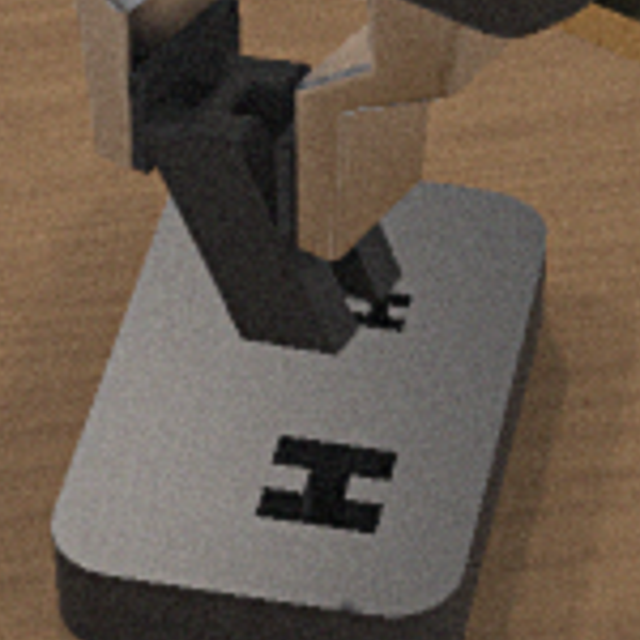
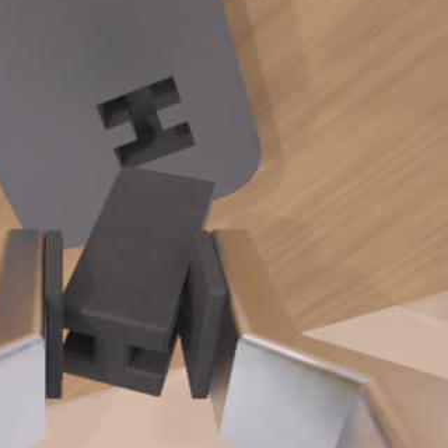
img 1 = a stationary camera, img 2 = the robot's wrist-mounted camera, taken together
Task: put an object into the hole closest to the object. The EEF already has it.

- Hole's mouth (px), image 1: [327, 484]

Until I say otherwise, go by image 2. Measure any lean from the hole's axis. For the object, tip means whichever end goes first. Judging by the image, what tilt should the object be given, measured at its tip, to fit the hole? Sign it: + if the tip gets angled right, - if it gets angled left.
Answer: -21°

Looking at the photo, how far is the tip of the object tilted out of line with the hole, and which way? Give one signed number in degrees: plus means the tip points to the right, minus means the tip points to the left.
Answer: 21°
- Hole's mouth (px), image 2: [146, 125]

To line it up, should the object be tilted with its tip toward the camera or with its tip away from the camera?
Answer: Tilt it 3° with its tip away from the camera.

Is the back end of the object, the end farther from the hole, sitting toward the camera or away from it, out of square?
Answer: Away from it

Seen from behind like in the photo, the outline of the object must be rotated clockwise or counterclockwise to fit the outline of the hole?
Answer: counterclockwise

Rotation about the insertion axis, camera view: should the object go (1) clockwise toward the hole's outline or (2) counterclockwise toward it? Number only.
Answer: 2
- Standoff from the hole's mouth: 31 mm
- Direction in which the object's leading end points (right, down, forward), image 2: [0.32, -0.69, 0.65]

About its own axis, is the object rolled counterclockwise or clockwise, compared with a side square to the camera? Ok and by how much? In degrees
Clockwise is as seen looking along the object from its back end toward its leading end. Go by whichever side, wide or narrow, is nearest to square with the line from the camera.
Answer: Counterclockwise, 11°
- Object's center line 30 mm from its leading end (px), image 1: [234, 119]
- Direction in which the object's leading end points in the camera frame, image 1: [0.27, 0.65, 0.71]
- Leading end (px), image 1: [323, 310]
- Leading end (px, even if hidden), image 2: [164, 208]
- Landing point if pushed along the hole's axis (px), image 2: [147, 129]
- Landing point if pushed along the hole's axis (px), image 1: [325, 488]

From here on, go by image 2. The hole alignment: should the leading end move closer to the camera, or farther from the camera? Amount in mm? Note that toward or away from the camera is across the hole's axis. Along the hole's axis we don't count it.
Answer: Closer, 1 mm

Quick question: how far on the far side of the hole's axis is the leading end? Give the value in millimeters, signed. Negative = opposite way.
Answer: +1
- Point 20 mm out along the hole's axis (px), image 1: [326, 370]
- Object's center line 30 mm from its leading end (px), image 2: [117, 335]
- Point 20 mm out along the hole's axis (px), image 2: [157, 173]
